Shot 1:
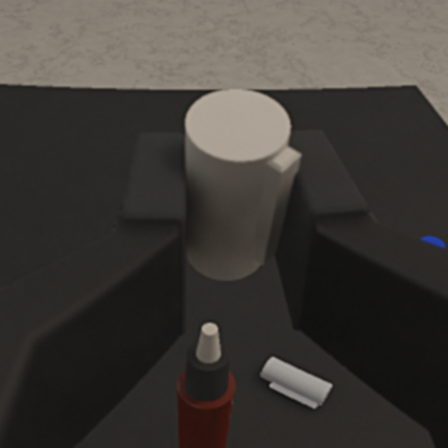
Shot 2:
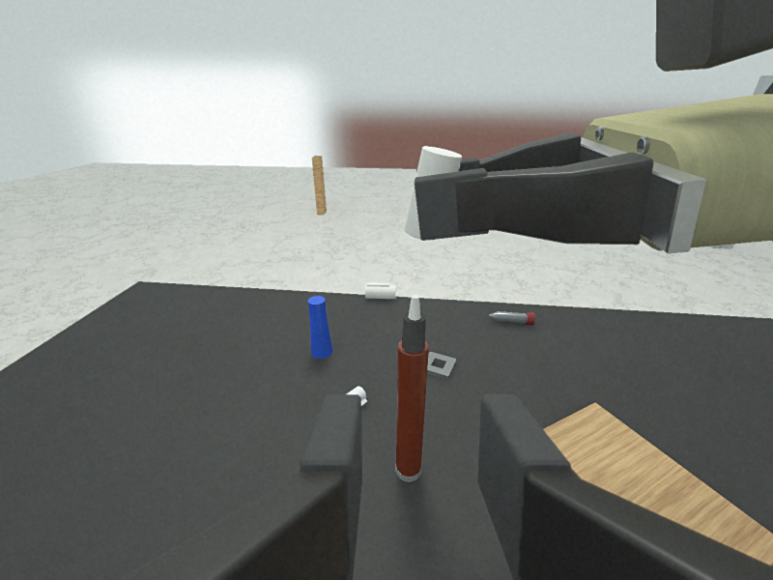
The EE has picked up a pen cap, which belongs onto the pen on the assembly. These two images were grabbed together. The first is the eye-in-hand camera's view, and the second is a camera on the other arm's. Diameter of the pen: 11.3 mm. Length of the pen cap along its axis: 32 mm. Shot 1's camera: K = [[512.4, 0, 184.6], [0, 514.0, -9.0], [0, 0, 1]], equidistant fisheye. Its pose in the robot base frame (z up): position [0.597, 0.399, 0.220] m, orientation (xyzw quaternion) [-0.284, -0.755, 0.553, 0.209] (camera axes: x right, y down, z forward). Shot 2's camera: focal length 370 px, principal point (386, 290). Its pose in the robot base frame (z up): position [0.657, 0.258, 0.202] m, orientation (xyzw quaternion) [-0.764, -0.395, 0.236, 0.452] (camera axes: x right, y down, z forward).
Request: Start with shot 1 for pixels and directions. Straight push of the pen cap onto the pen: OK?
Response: No. Tilt the pen cap's rear end 11 degrees away from the camera, pivoting on its lower end. Move the pen cap 2.1 mm left and 1.2 mm away from the camera. Then guide it straight on.
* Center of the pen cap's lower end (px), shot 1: (225, 247)
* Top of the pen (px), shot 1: (209, 329)
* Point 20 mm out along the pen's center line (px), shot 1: (213, 273)
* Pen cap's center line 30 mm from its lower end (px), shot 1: (237, 134)
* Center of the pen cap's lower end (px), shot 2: (421, 233)
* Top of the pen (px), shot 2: (415, 296)
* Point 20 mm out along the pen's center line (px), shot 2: (417, 255)
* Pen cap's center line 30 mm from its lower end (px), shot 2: (440, 158)
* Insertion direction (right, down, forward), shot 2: [0.00, 0.88, 0.48]
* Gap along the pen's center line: 29.0 mm
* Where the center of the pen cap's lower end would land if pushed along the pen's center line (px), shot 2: (418, 294)
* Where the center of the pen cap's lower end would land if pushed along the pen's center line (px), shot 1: (219, 333)
